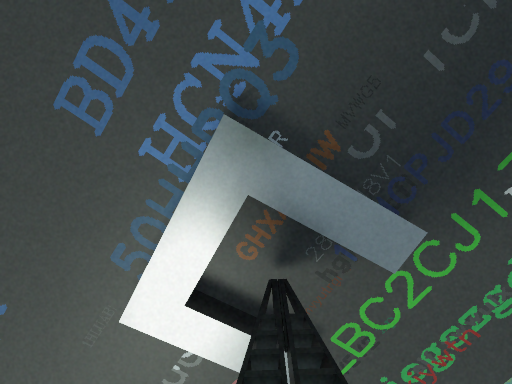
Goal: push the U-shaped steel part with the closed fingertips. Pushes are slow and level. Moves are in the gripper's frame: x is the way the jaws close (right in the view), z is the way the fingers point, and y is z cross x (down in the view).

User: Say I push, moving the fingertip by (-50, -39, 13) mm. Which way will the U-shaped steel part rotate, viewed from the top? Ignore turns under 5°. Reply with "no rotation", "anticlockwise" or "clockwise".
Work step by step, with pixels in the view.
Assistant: The push goes from (277, 282) to (166, 206).
In the view, it goes mostly left.
The center of mass is at (249, 262).
The push's line passes through the center of mass.
Pushing left, through the center of mass, slides it with almost no turn.
Answer: no rotation
